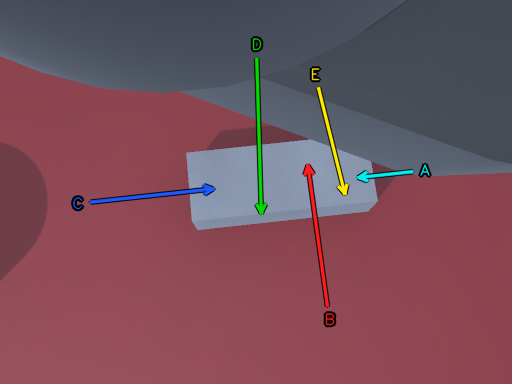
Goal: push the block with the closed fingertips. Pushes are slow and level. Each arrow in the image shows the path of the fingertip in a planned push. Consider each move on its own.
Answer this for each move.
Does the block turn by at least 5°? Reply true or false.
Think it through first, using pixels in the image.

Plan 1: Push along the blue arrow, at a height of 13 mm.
Center of mass: (279, 182)
Path: (91, 202) to (212, 188)
The line of the push goes through the center of mass.
That leaves almost no lever to turn it.
Answer: false

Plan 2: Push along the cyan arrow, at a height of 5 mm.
Center of mass: (279, 182)
Path: (412, 171) to (358, 177)
The line of the push goes through the center of mass.
That leaves almost no lever to turn it.
Answer: false
